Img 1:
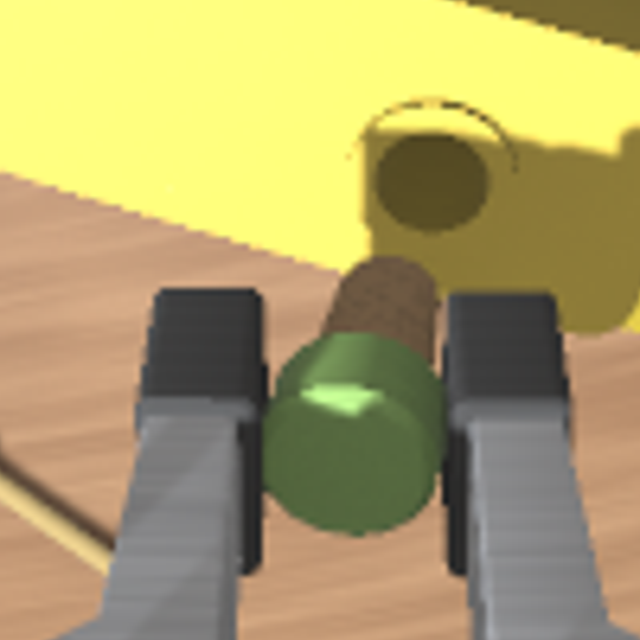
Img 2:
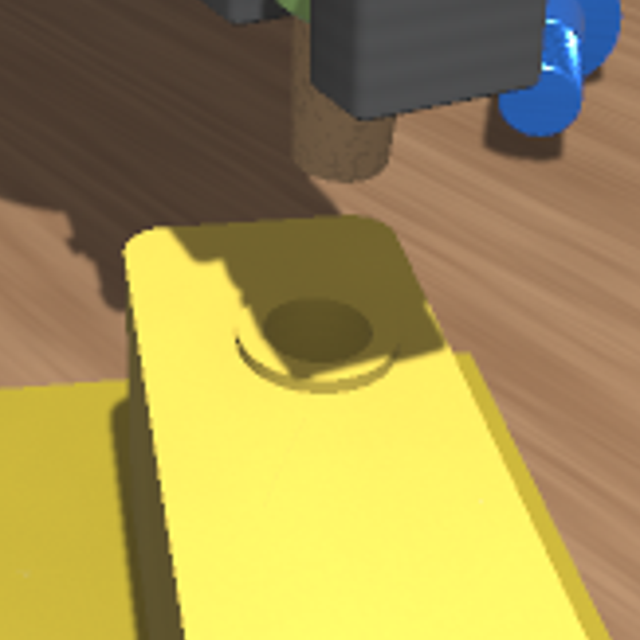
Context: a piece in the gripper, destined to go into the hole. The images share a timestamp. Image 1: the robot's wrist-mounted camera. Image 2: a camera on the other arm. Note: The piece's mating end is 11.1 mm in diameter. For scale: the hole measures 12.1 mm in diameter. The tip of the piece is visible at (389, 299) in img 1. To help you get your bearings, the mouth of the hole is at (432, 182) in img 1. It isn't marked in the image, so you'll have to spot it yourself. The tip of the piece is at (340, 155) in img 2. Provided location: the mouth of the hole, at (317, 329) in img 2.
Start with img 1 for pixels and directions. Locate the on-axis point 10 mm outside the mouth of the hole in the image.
(428, 229)
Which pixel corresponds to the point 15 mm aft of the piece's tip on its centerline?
(367, 384)
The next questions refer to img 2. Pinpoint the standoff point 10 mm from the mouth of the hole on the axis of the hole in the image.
(321, 254)
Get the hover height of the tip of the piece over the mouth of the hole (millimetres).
24.0
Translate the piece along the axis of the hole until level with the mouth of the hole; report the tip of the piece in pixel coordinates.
(329, 345)
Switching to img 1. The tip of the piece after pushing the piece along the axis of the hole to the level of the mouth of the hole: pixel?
(402, 180)
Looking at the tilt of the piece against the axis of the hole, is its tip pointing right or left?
Right
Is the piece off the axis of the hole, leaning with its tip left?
No
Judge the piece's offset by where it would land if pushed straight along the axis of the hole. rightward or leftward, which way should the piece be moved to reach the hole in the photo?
rightward
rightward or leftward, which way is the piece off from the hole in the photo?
leftward
